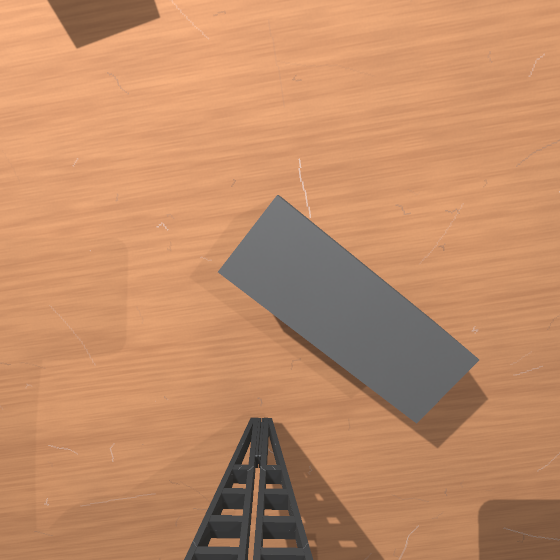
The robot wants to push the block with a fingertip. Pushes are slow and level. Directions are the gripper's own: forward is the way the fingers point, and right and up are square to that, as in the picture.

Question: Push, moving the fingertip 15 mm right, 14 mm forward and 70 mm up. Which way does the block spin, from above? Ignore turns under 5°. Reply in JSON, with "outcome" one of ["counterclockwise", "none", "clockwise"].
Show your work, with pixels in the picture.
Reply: The push goes from (261, 423) to (299, 248).
In the picture, it goes mostly up.
The center of mass is at (342, 300). Projected to the push's height, it's at (337, 291).
The push's line passes left of the center of mass.
Pushing up, left of the center of mass, turns it clockwise.
Answer: {"outcome": "clockwise"}

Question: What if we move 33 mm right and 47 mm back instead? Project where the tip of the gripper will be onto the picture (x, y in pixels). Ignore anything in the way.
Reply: (365, 550)
